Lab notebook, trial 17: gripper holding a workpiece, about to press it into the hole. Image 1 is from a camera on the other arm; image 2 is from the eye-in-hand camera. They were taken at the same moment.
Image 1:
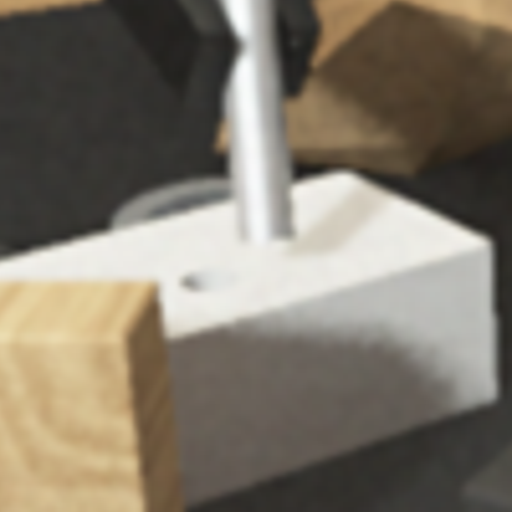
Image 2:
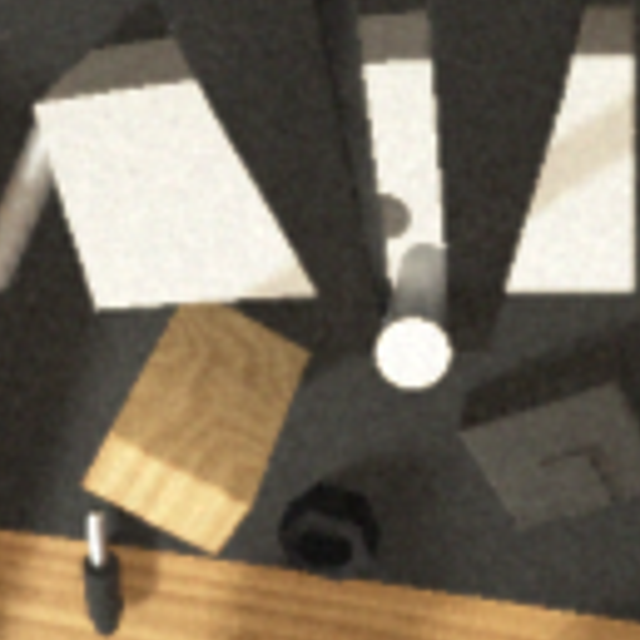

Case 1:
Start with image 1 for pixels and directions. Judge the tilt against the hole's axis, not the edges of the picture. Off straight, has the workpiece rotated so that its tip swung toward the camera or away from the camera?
Toward the camera
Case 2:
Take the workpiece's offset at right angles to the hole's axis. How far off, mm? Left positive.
-8.5 mm
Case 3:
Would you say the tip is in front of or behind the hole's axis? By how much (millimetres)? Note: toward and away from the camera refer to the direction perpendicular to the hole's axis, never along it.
In front, 2.6 mm
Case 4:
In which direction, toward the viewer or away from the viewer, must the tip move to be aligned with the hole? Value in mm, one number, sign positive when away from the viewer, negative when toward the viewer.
2.6
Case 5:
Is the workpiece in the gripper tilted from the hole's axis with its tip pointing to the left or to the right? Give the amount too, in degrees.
Right, 0.1 degrees
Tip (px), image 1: [267, 241]
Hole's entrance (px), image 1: [209, 279]
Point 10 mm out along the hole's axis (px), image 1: [202, 213]
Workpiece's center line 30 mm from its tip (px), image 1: [247, 24]
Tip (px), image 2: [425, 267]
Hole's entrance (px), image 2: [385, 217]
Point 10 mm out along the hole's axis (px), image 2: [373, 248]
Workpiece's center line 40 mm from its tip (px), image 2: [414, 339]
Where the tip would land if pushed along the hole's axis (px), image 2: [430, 248]
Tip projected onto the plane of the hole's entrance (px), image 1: [270, 281]
